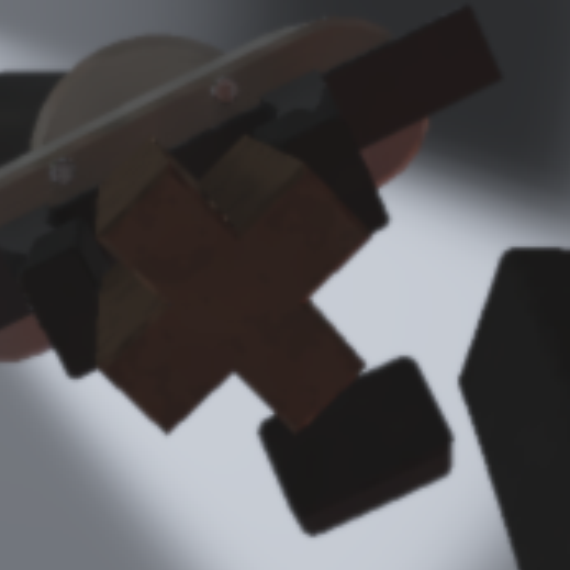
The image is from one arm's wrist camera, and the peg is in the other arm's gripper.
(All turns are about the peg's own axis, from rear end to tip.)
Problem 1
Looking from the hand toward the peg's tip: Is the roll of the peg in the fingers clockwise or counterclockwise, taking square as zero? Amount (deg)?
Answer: clockwise, 19°
